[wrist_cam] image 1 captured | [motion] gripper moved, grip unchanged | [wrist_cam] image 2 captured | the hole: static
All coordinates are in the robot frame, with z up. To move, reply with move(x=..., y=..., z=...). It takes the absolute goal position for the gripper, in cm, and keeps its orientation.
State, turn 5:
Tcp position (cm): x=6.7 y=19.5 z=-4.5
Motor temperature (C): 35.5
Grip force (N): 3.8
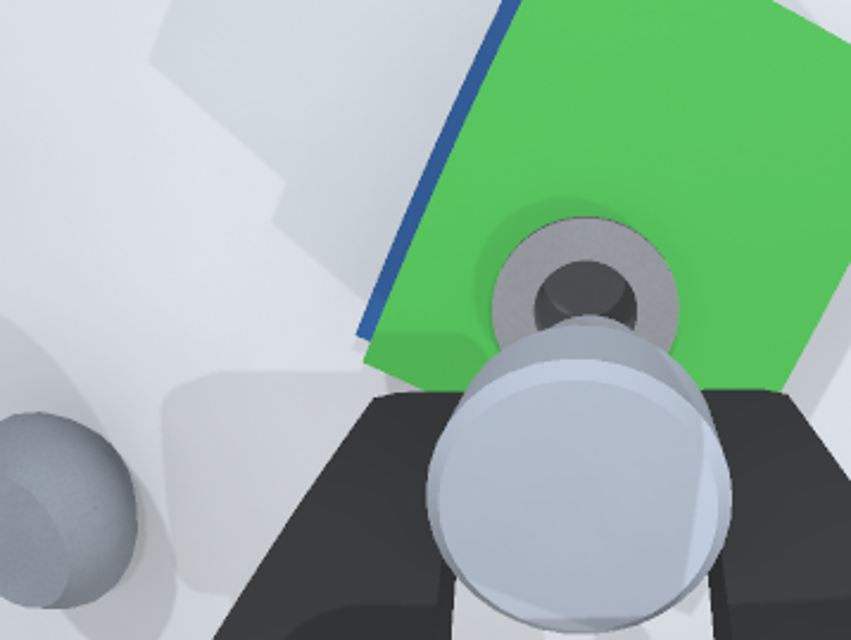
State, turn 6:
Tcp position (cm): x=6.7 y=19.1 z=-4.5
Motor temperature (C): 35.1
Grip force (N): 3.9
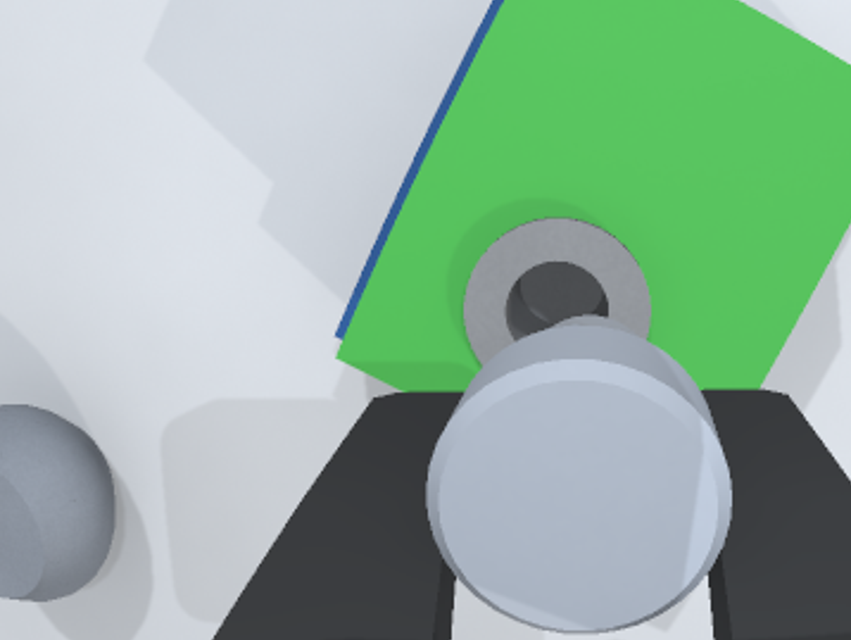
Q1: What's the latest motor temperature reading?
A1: 35.1 C
